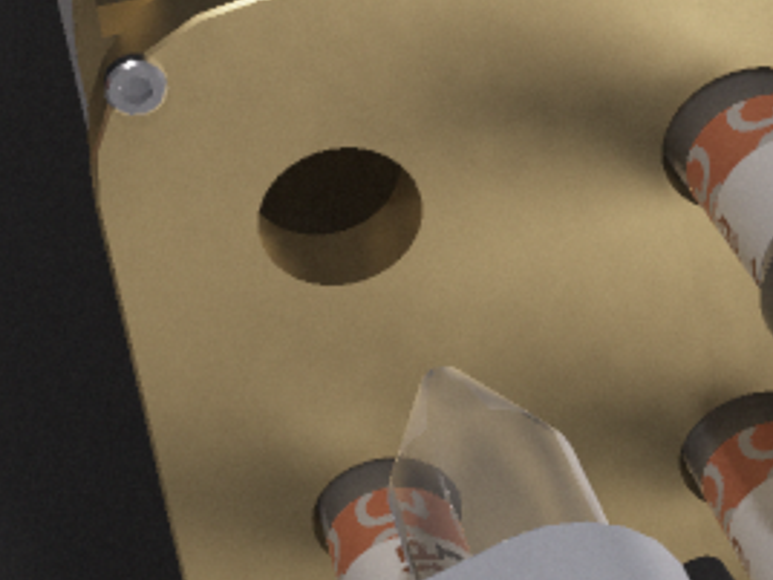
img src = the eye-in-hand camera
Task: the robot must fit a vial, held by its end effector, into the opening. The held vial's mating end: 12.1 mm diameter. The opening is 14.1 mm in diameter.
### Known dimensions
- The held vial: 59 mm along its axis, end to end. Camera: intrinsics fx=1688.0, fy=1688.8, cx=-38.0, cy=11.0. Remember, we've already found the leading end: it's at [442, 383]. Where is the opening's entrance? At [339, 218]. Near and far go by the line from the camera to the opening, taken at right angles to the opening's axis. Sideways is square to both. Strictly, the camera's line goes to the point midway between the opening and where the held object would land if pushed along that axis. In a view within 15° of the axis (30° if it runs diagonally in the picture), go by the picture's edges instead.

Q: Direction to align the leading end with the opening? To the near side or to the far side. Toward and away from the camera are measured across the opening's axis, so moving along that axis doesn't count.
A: Far side
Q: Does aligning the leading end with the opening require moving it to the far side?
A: Yes
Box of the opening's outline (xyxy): [257, 147, 422, 285]
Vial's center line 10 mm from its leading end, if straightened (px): [481, 483]
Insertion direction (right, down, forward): [0.00, -0.44, 0.90]
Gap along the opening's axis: 0.0278 m
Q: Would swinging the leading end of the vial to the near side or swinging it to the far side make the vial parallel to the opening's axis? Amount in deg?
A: Near side, 2.8°
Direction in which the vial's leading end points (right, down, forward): [0.02, -0.40, 0.92]
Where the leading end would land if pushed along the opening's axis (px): [359, 173]
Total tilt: 2.8°
